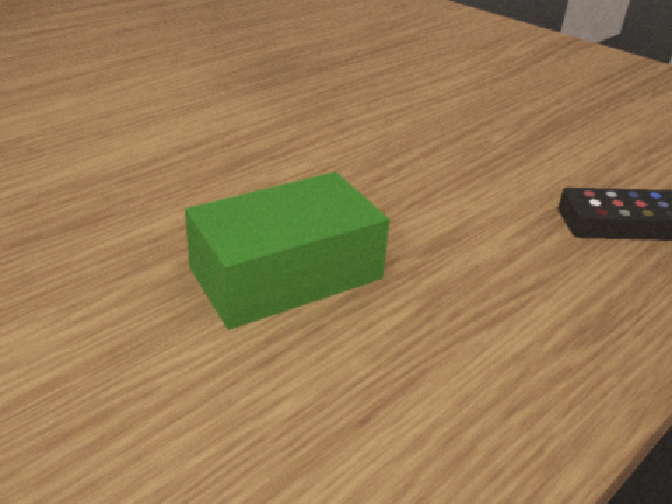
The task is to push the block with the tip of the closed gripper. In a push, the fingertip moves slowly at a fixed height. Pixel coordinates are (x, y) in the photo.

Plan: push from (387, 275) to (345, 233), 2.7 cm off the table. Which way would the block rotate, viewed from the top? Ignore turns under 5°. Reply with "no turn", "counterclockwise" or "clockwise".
counterclockwise
